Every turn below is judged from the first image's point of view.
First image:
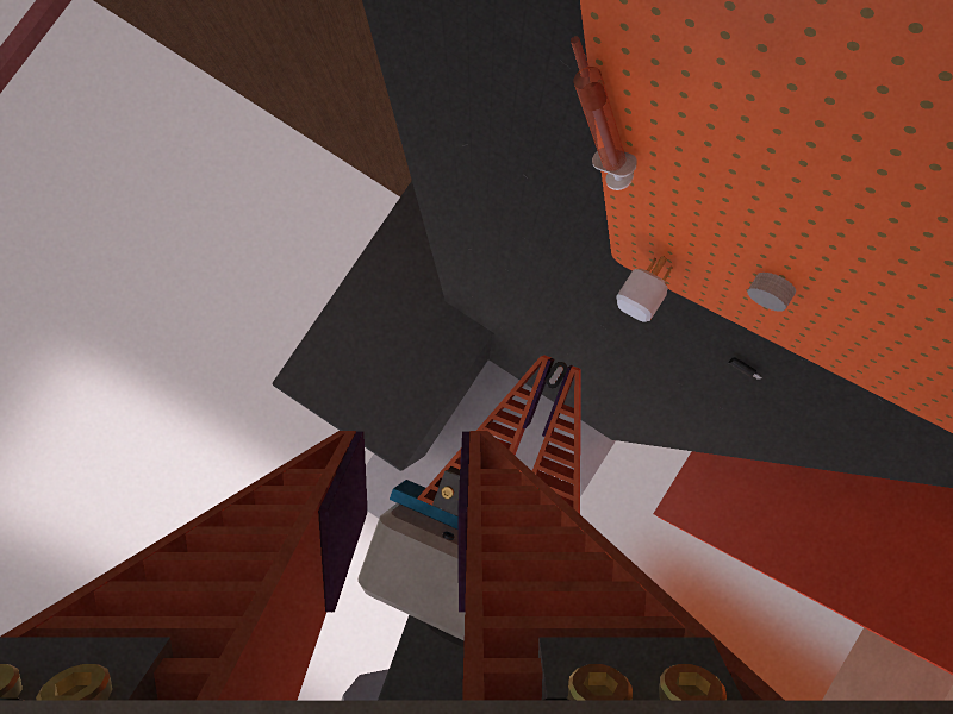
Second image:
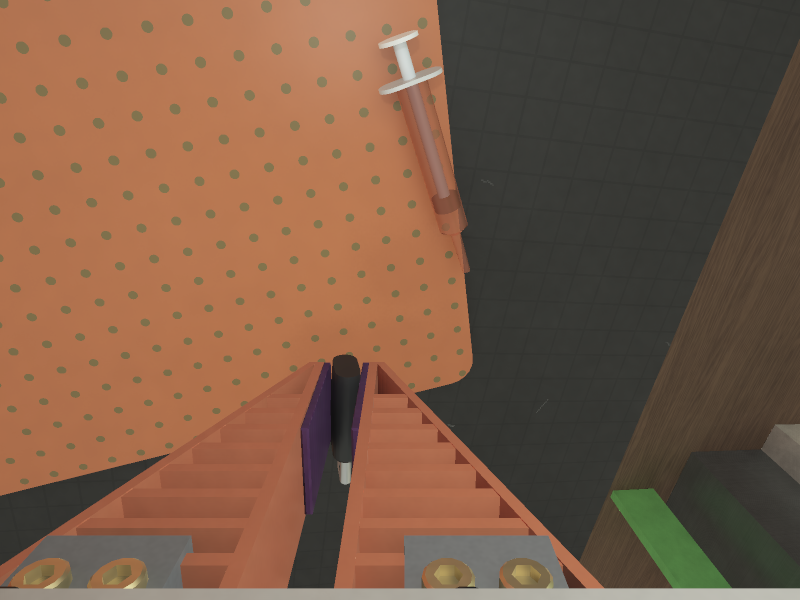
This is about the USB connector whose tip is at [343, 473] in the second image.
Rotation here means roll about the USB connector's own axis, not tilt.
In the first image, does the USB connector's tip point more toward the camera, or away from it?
Toward
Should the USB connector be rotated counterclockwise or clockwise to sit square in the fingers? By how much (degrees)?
Counterclockwise, 12°
